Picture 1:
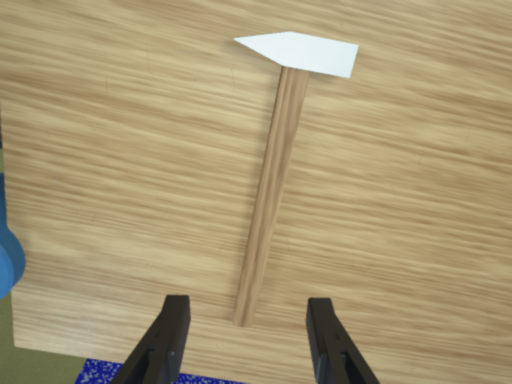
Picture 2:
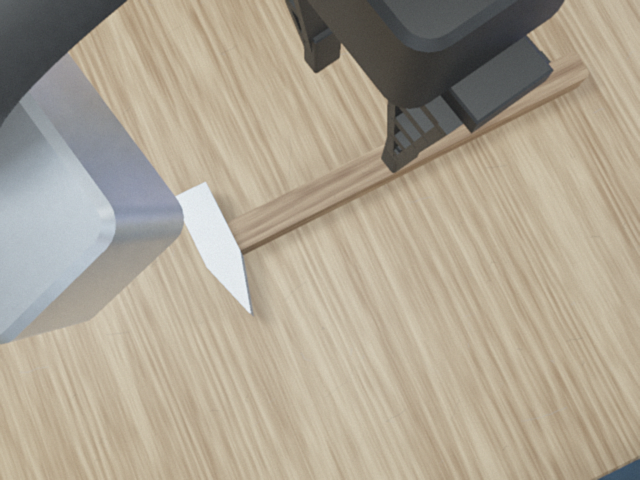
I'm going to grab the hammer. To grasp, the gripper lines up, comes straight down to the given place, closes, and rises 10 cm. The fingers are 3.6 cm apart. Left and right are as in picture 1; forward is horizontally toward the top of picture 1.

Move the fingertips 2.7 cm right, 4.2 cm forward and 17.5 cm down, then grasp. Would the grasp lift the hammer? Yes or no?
Yes
